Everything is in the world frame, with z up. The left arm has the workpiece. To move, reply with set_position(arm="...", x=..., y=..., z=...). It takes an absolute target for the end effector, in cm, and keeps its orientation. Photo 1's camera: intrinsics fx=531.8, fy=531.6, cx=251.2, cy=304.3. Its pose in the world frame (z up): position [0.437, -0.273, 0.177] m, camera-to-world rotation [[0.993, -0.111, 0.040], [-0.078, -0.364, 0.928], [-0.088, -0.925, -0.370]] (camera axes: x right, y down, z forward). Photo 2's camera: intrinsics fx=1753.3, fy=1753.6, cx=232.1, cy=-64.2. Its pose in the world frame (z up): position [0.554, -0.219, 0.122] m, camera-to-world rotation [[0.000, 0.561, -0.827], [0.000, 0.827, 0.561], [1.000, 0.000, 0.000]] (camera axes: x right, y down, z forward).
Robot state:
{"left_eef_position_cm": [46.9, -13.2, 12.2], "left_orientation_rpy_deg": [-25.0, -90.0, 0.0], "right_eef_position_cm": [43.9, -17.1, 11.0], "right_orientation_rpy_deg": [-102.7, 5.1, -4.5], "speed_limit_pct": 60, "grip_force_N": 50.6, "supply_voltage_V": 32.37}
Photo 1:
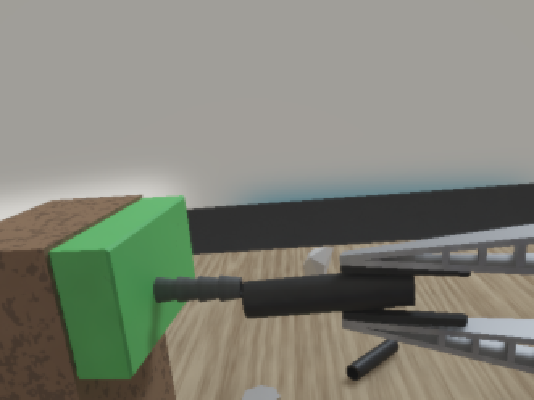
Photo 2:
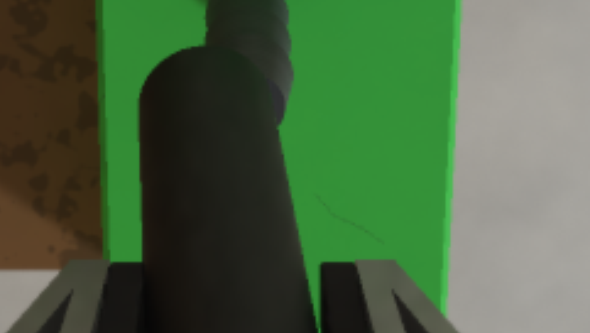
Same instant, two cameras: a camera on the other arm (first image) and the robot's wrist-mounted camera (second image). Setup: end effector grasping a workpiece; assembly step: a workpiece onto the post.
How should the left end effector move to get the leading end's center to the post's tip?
set_position(arm="left", x=46.8, y=-13.1, z=12.6)
